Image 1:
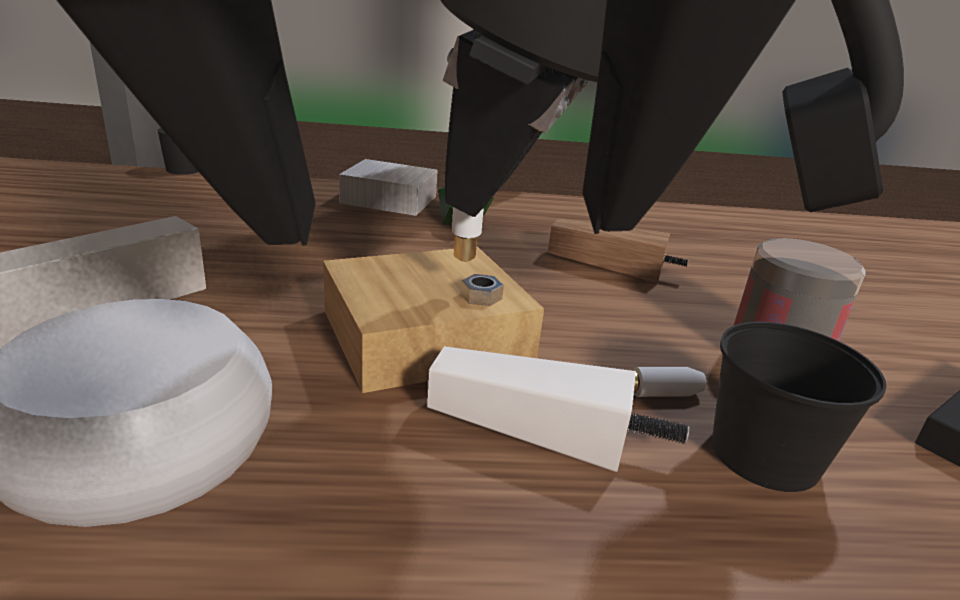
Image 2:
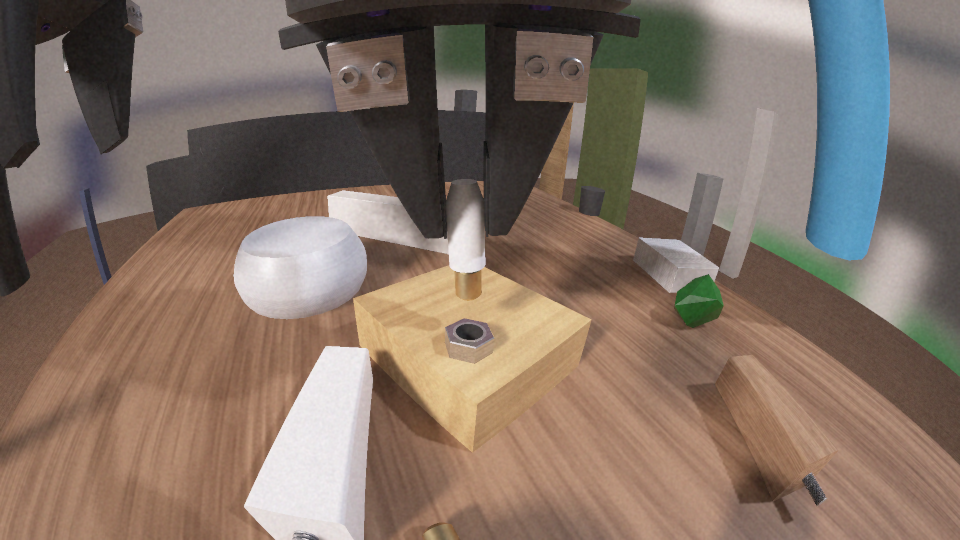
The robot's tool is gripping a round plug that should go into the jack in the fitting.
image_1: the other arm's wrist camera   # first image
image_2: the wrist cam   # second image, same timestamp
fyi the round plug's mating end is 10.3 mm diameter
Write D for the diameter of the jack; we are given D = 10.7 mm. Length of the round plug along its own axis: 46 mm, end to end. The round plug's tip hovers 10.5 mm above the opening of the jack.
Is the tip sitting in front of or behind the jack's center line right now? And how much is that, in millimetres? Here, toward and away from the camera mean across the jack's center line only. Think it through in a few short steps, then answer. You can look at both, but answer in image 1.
Image 1: tip at [464, 258], jack at [482, 282]
Image 2: tip at [468, 295], jack at [469, 331]
Let g be the gap along the axis, d the offset away from image 1's camera, and s the offset to the right in image 1
s ≈ -9.5 mm
In image 1 it looks 10.3 mm out along the axis: 0.91 g + 0.42 d + 0.01 s = 10.3
In image 2 it looks -1.2 mm across the axis (right is positive): 0.94 d + 0.34 s = -1.2
Solving: g = 10.4 mm, d = 2.2 mm
Answer: Behind, 2.2 mm
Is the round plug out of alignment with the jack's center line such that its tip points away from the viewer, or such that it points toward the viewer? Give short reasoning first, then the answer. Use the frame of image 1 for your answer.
If it were straight, the round plug would be seen about 67° from end-on
It's seen about 61° from end-on
Its rear end leans 67 - 61 = 6° toward the viewer, so its tip points away from the viewer
Answer: Away
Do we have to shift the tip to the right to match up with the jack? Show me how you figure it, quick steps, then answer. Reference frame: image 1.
Tip at [464, 258], jack at [482, 282]
Gap along the axis ≈ 10.5 mm
Pushed straight in, it lands at [462, 278]
Its miss has a component of 20.1 px to the left
Scale that way ≈ 2.12 px/mm
Offset = 20.1 / 2.12 = 9.5 mm
Answer: Yes
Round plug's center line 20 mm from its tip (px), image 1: [467, 218]
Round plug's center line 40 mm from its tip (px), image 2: [464, 197]
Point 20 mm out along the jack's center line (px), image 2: [472, 286]
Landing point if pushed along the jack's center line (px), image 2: [467, 317]
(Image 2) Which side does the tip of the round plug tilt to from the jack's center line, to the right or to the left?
Right
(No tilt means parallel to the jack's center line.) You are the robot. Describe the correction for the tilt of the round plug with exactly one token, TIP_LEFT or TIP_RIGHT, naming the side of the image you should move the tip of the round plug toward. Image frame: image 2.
TIP_LEFT
